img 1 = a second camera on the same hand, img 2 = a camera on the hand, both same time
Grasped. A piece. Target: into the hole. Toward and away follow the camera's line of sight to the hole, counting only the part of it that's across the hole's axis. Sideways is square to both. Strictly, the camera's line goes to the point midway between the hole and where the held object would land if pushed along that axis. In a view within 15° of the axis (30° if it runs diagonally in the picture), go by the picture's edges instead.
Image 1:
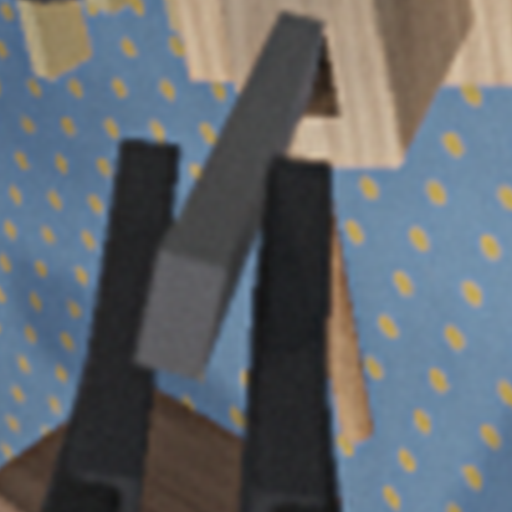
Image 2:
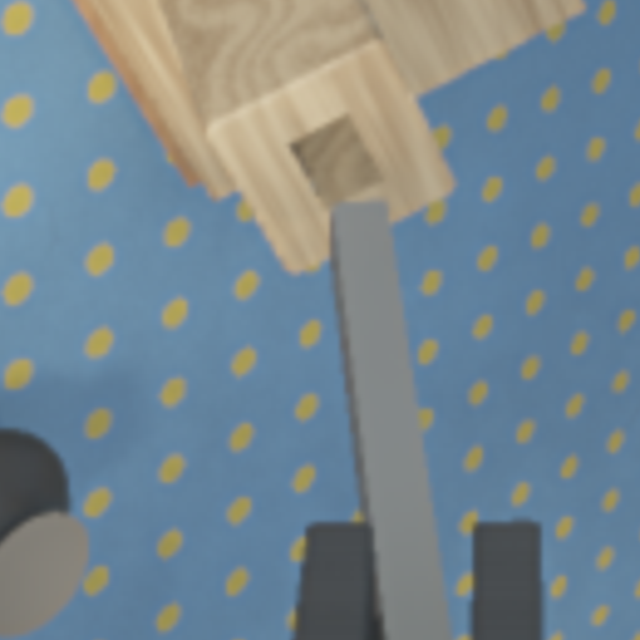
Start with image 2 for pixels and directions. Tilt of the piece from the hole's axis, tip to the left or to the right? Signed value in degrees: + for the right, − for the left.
13
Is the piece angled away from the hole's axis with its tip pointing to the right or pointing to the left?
right
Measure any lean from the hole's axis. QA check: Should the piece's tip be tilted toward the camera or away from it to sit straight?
The tip should be tilted 11° away from the camera.
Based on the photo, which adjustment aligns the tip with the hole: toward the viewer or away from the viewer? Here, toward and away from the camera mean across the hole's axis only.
toward
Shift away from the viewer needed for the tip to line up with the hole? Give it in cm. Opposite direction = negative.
-0.49
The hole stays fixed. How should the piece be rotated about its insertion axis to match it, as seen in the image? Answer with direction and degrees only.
counterclockwise 20 degrees
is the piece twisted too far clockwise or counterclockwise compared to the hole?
clockwise
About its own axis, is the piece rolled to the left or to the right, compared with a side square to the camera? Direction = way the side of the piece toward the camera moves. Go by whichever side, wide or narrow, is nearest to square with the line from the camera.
right
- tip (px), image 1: (295, 53)
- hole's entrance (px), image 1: (307, 76)
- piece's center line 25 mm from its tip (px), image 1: (258, 138)
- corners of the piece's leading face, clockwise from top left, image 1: (280, 9), (327, 21), (309, 98), (263, 86)
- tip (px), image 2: (357, 227)
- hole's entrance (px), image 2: (336, 162)
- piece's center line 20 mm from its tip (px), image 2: (384, 423)
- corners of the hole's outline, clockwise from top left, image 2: (287, 144), (348, 112), (384, 180), (325, 211)
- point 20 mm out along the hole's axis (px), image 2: (400, 308)
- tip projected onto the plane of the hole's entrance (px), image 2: (345, 200)
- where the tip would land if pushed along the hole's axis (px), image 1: (307, 35)
